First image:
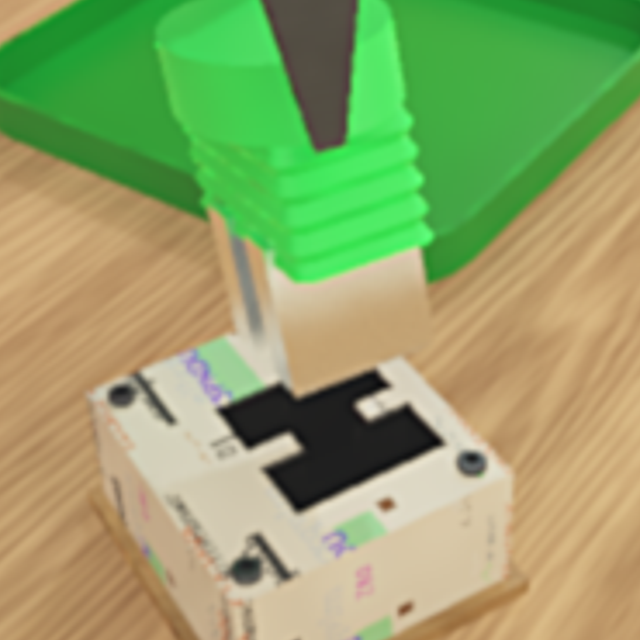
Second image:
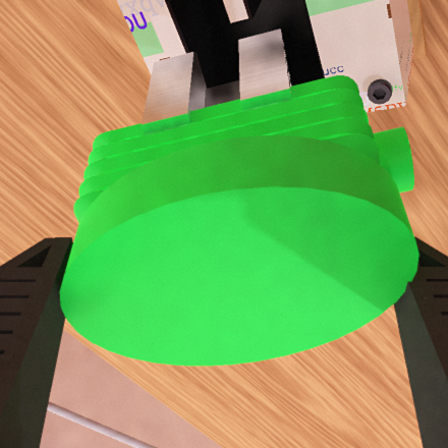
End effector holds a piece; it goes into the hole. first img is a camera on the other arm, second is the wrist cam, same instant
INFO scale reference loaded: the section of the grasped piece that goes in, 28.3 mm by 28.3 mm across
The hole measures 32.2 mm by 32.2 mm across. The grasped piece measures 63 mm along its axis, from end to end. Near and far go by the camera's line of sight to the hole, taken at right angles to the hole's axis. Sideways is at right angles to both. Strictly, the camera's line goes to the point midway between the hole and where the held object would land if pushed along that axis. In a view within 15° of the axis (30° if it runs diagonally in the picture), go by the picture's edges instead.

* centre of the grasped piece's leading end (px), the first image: [334, 343]
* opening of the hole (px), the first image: [328, 426]
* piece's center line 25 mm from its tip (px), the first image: [310, 222]
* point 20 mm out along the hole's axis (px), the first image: [324, 348]
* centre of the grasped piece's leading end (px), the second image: [232, 102]
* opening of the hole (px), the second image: [249, 50]
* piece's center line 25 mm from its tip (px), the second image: [232, 160]
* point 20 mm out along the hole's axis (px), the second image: [229, 93]
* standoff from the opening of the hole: 20.2 mm
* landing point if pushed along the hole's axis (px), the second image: [252, 59]
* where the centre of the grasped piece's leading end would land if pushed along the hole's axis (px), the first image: [338, 421]

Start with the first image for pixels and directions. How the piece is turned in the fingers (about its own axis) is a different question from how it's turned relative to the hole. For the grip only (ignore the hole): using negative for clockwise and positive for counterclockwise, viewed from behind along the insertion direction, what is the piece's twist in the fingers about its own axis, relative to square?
14°

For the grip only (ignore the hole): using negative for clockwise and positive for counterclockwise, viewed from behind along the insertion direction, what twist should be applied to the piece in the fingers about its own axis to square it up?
-14°

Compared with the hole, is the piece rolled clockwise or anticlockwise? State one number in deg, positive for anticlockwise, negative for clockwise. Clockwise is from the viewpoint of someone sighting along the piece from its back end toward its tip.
-5

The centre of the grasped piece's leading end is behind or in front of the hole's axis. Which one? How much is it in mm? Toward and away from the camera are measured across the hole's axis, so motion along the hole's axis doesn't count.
1.1 mm behind

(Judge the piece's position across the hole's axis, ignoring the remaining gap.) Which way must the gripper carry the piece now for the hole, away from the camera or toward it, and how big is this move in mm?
Toward the camera, 1.1 mm.

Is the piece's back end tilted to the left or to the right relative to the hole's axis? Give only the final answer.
left

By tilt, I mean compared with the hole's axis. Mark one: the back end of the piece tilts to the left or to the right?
left

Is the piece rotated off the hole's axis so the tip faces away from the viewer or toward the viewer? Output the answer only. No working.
toward

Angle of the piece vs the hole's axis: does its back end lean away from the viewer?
yes

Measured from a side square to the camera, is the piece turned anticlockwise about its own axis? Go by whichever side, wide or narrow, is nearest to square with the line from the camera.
yes

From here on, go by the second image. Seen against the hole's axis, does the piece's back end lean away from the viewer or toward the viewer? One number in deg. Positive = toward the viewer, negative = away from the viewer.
+11
